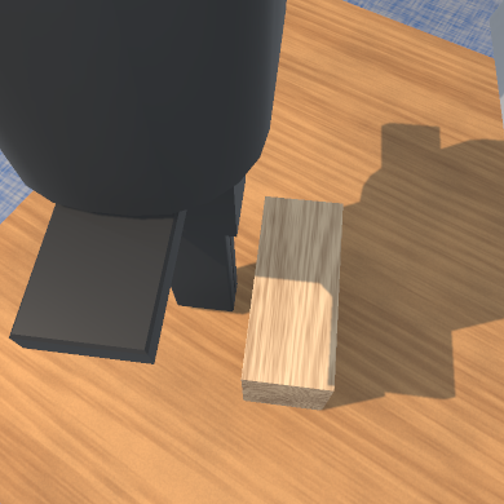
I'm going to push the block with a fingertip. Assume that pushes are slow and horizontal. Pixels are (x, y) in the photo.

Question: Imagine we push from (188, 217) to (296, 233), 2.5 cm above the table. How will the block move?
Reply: It slides, and turns clockwise by about 30° (seen from above).
